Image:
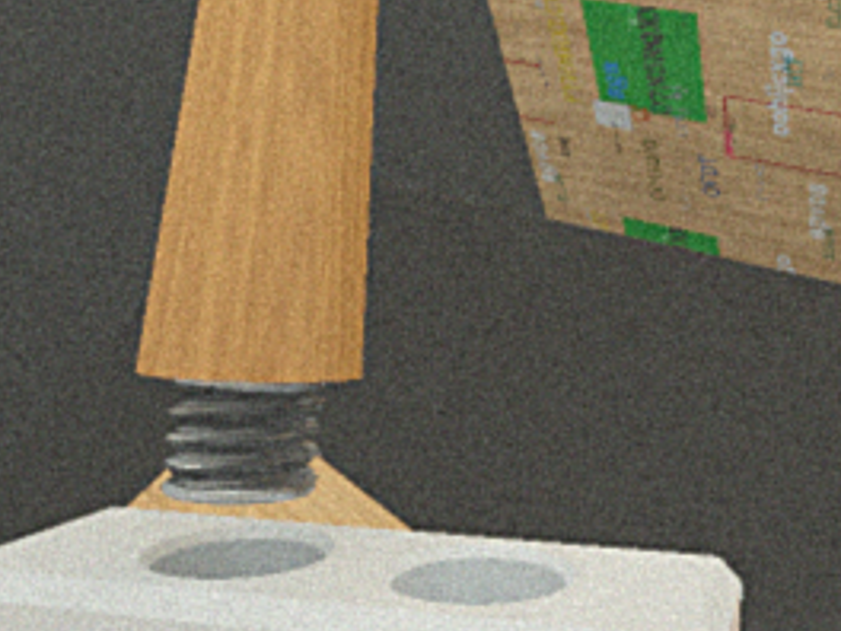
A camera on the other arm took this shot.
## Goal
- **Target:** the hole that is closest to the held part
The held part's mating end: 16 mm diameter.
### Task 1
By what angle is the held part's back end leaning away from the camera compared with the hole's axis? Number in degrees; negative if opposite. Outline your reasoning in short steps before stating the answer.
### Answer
If it were straight, the held part would be seen about 78° from end-on
It's seen about 80° from end-on
Its back end leans 80 - 78 = 2° farther from the camera, so its tip points closer to the camera
Final answer: +2
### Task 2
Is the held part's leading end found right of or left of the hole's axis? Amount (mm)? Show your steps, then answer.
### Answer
Tip at x=239, y=491, hole at x=240, y=550
Gap along the axis ≈ 6.4 mm
Pushed straight in, it lands at x=235, y=555
Its miss has a component of 4.8 px left
Scale that way ≈ 10.14 px/mm
Offset = 4.8 / 10.14 = 0.5 mm
Final answer: Left, 0.5 mm
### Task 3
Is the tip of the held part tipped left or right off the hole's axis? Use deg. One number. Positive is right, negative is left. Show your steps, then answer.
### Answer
Tip at x=239, y=491
50 mm back along its center line: x=288, y=31
If it were straight, that would be at x=272, y=25
The difference has a component of 16.3 px right
At about 9.36 px/mm, that's 16.3 / 9.36 = 1.7 mm
Its back end leans asin(1.7 / 50) = 2° that way, so its tip points left
Final answer: -2
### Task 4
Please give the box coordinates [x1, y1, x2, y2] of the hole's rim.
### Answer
[150, 528, 325, 576]
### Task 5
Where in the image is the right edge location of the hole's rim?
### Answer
x=325, y=545
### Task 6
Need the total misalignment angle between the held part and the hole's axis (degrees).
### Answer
3 deg
